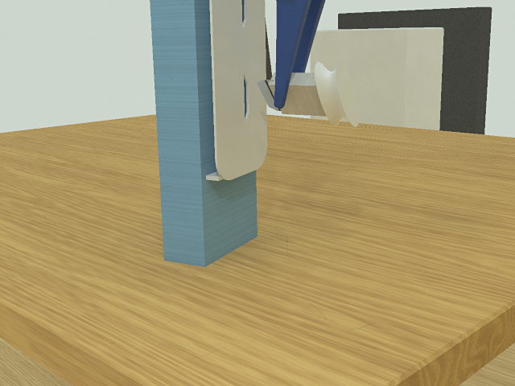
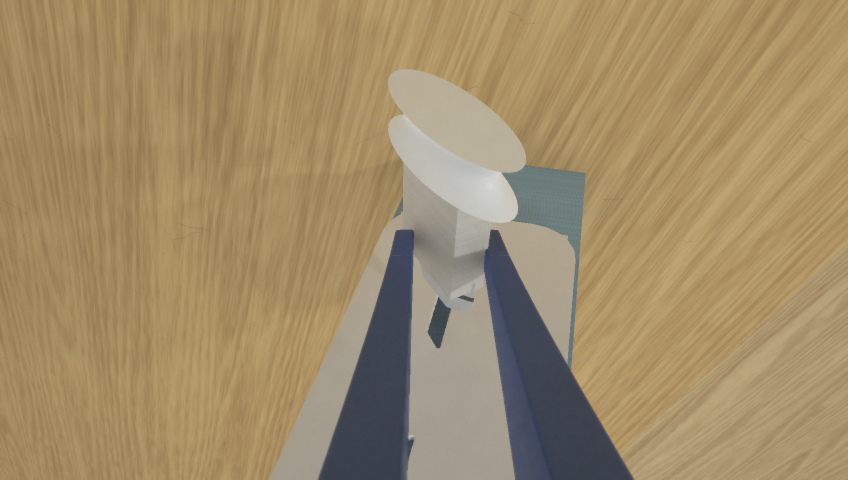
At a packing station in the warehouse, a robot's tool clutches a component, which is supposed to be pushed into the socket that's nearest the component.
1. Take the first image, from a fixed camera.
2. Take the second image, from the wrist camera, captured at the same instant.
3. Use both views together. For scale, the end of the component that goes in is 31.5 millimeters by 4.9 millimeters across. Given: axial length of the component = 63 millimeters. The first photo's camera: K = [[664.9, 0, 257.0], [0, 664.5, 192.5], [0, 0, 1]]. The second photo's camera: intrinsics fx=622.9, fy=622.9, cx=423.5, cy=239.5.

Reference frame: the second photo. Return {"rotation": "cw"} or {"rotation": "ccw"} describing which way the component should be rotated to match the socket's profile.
{"rotation": "cw"}
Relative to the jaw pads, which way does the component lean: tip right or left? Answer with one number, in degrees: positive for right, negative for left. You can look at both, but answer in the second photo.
-2
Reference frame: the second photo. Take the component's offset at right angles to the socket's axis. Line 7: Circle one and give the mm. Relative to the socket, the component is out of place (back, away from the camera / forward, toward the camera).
Forward, toward the camera, 4 mm
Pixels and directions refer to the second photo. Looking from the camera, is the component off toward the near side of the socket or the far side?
Near side
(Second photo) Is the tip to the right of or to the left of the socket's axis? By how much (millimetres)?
1 mm left
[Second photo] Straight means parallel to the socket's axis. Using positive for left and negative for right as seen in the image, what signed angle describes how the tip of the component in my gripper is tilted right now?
2°
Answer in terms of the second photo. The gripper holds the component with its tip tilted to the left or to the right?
The tip is tilted to the left.
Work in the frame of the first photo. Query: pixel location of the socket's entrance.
(246, 98)
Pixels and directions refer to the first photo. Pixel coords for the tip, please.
(263, 93)
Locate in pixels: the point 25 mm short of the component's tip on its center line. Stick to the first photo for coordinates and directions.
(295, 94)
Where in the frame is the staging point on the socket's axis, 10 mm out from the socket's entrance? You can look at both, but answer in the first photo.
(258, 98)
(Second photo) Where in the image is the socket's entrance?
(441, 310)
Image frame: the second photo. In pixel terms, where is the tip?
(439, 289)
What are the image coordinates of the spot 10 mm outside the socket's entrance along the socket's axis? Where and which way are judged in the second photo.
(442, 289)
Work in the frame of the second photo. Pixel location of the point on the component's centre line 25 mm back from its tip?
(443, 229)
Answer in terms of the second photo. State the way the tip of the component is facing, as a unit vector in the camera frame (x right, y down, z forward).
[-0.03, 0.76, 0.65]
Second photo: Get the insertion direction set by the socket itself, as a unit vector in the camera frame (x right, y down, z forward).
[0.00, 0.76, 0.65]
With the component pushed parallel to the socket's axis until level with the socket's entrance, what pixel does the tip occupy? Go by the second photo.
(438, 318)
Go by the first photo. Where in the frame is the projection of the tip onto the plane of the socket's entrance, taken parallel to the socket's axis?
(246, 92)
